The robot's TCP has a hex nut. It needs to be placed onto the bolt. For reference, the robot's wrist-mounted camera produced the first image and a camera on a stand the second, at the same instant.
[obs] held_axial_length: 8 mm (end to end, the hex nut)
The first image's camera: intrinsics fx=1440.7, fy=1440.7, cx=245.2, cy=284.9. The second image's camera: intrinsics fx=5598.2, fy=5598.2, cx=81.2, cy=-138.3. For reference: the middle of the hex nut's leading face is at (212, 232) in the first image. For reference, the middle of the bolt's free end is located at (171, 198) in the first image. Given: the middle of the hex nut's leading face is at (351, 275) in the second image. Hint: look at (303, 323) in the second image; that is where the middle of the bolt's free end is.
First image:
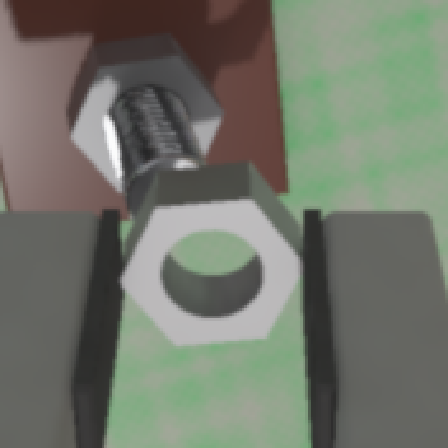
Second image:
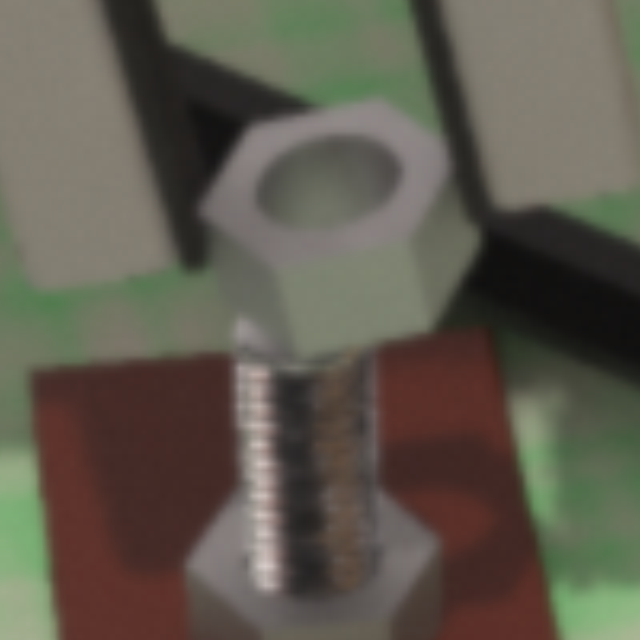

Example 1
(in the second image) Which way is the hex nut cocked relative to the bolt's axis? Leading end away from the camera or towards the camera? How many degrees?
away, 3 degrees
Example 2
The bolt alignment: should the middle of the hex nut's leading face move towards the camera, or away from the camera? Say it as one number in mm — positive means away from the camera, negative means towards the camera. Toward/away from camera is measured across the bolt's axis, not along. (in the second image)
2
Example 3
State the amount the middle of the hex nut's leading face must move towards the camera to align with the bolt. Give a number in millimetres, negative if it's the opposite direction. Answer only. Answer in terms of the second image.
-2
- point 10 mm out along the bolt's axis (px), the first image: (185, 240)
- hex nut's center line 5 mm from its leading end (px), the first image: (212, 257)
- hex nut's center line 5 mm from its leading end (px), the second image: (338, 220)
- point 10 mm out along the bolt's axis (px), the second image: (298, 209)
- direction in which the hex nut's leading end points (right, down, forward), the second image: [0.21, 0.80, 0.57]
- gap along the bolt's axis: 5 mm
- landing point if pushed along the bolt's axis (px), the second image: (353, 337)
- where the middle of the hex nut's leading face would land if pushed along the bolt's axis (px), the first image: (204, 210)
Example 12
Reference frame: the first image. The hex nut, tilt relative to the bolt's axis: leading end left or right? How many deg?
right, 10 degrees
